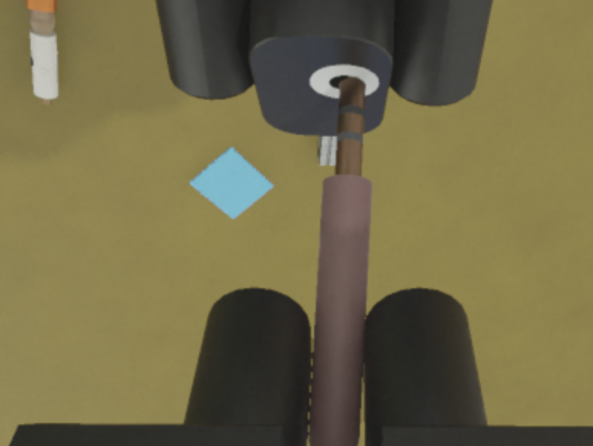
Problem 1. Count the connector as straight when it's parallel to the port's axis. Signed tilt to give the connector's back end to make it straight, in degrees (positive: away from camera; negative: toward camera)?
+2°

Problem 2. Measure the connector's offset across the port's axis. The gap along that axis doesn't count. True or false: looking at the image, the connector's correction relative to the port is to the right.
False

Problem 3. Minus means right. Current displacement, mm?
-1.1 mm

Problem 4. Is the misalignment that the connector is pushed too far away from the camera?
No

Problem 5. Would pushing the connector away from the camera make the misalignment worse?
No
